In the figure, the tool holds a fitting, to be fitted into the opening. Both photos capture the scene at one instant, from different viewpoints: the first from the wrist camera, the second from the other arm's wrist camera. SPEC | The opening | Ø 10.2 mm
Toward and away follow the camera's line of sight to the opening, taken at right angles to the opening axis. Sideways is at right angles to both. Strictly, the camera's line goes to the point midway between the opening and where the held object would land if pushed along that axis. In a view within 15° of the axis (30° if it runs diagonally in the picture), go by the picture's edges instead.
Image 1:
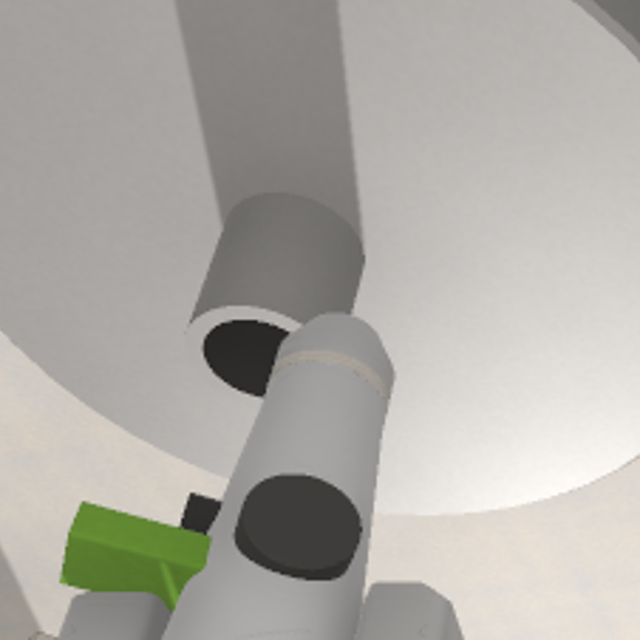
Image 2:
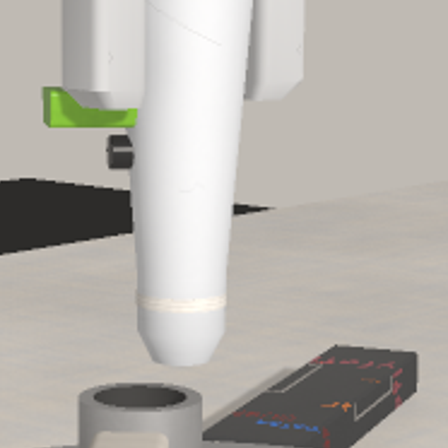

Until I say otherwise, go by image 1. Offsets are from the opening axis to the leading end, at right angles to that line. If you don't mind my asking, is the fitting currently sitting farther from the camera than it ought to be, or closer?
closer
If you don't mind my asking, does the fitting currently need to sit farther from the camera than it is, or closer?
farther
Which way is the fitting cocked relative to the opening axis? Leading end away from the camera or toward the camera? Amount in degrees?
0 deg
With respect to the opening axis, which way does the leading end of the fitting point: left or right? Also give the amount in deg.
0 deg
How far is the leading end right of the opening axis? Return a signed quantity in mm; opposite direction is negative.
6.3
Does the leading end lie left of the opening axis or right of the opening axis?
Right
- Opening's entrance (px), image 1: (260, 360)
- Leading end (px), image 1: (344, 339)
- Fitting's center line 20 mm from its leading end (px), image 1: (298, 512)
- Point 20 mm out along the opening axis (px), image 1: (208, 528)
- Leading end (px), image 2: (180, 359)
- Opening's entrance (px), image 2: (140, 396)
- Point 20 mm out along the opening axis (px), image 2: (141, 212)
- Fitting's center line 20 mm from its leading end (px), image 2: (182, 181)
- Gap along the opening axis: 2.1 mm
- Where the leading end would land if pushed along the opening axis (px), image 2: (180, 377)
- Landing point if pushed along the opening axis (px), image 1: (348, 323)
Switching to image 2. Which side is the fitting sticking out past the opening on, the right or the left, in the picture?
right
